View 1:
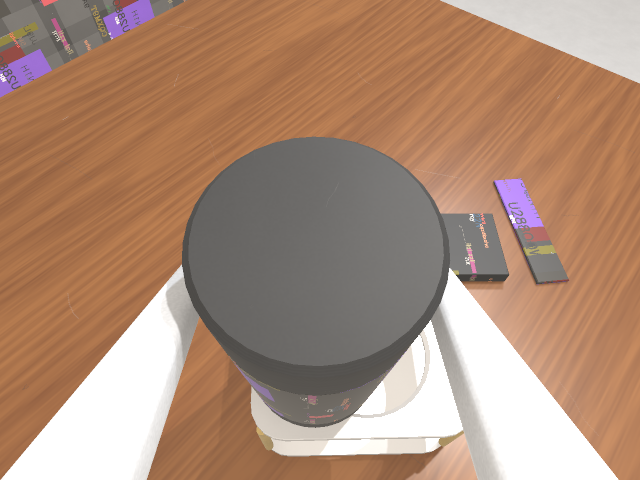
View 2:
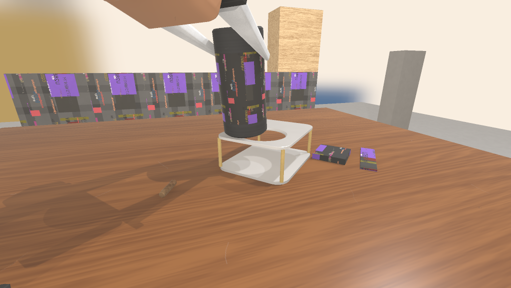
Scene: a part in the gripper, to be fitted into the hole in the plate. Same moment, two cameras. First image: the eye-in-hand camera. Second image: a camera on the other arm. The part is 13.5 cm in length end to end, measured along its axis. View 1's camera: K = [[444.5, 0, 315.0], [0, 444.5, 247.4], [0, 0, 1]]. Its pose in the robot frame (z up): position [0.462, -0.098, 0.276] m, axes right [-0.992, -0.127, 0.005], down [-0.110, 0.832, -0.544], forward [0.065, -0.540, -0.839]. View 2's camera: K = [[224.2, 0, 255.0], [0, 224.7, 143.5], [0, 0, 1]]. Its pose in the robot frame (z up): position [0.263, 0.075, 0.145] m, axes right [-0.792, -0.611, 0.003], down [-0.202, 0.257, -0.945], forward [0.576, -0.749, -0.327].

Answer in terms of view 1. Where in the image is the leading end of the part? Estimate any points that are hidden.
(314, 360)
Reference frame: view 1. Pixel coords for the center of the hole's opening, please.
(363, 348)
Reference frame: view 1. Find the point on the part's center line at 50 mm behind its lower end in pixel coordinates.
(314, 334)
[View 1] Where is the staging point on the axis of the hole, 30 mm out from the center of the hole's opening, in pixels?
(369, 325)
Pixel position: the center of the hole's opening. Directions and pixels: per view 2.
(263, 133)
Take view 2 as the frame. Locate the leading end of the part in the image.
(245, 130)
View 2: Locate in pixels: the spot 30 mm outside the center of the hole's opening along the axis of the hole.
(263, 113)
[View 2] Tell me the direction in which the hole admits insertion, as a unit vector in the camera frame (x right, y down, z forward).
[0.00, 0.95, 0.33]
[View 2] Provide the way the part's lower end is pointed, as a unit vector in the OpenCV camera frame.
[0.06, 0.91, 0.42]
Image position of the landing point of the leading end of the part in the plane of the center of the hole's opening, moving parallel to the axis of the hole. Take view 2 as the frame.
(245, 132)
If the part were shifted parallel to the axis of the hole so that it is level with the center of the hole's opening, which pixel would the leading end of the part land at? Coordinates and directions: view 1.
(314, 363)
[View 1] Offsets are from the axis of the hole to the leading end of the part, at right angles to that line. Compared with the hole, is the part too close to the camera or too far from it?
Too close
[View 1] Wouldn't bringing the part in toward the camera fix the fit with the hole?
No
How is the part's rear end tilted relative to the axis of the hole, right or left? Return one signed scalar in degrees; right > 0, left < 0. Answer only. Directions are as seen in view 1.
1
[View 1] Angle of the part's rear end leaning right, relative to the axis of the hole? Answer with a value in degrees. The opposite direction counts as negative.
1
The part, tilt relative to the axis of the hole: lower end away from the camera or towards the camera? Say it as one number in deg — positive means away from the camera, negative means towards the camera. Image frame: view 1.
7
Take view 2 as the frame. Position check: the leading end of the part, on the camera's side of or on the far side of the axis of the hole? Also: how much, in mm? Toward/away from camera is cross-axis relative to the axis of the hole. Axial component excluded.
Far side, 6 mm
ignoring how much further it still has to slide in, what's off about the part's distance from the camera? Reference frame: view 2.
it's too far
